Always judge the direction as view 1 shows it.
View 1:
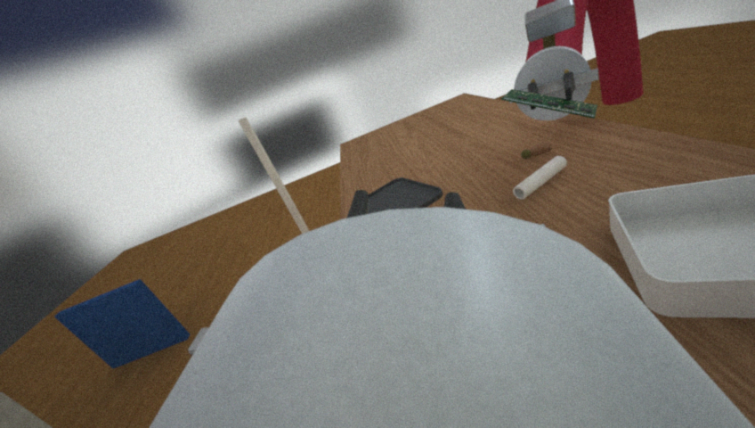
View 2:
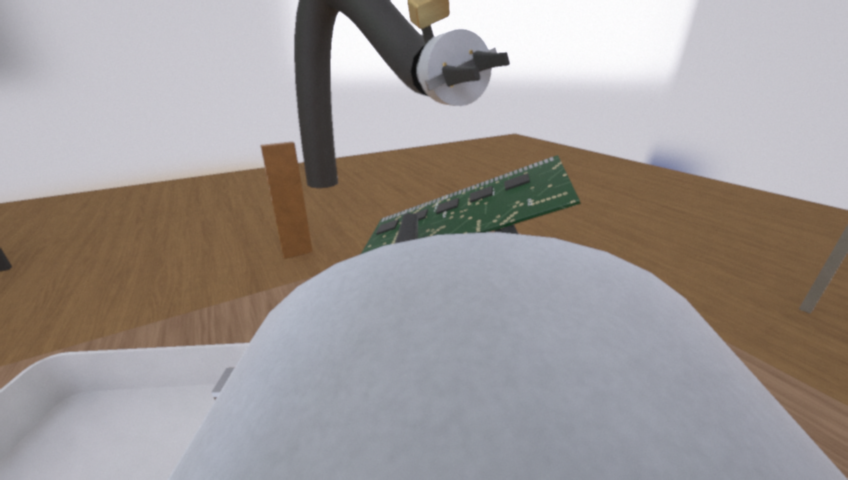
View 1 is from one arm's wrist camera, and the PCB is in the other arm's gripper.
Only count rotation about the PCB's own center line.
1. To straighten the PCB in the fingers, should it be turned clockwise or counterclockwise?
counterclockwise

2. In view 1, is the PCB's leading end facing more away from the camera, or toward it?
toward
